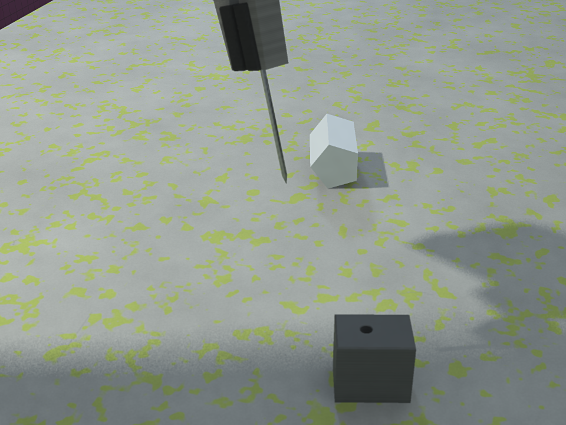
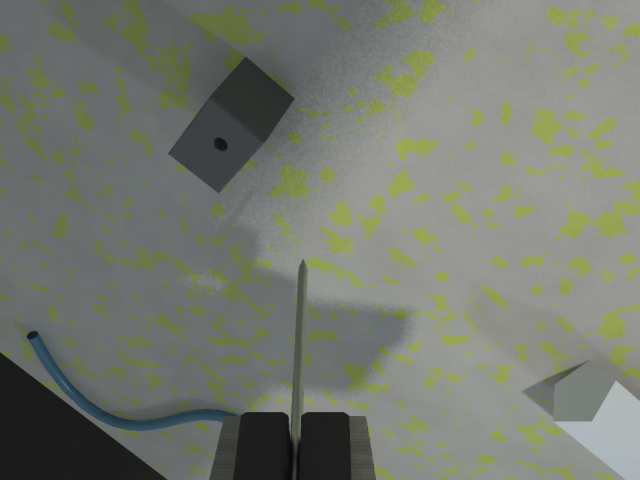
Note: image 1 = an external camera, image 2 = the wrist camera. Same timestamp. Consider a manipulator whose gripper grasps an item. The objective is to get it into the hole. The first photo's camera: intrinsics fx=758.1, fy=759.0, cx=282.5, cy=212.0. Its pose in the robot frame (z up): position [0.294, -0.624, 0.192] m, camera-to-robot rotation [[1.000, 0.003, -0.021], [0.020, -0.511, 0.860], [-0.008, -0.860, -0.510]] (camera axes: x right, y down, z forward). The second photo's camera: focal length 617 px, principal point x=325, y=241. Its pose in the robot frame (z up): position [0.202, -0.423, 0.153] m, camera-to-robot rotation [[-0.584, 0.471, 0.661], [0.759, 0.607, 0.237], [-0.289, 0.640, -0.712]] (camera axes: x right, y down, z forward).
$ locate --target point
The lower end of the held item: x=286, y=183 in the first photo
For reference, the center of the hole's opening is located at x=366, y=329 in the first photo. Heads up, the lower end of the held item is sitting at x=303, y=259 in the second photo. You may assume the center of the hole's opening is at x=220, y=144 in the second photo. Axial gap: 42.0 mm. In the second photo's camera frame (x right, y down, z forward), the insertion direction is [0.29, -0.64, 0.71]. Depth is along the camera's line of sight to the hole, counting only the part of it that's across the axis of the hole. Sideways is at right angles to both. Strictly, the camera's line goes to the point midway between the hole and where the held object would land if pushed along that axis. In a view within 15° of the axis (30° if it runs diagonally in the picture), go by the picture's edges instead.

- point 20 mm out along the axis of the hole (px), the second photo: x=187, y=186
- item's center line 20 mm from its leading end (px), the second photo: x=300, y=334
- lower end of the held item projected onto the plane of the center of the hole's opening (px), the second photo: x=355, y=150
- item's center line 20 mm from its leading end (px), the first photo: x=274, y=127
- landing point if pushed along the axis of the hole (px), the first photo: x=286, y=282
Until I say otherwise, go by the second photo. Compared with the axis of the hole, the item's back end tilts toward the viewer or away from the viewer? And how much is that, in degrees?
9.5° toward
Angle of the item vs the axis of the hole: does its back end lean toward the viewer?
yes
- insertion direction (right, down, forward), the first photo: [0.01, 0.86, 0.51]
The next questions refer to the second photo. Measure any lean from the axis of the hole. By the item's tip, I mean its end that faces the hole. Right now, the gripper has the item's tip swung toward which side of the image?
Left
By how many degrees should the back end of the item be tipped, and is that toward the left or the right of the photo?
14.0°, toward the left.
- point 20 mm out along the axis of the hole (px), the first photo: x=369, y=281
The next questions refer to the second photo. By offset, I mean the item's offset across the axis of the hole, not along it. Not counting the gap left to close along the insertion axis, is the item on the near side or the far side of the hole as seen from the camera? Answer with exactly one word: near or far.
near
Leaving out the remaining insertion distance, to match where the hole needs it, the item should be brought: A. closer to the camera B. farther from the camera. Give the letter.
B
